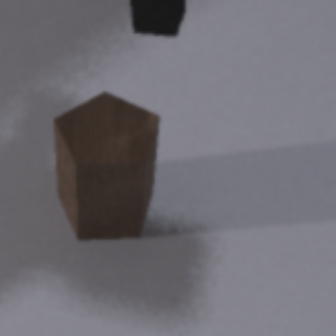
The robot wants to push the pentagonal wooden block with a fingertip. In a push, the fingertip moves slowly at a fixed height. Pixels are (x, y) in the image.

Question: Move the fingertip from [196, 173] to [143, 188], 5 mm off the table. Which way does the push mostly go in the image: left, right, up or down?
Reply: left

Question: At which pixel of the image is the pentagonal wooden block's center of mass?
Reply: [107, 170]

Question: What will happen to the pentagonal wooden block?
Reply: It slides along with almost no turn.
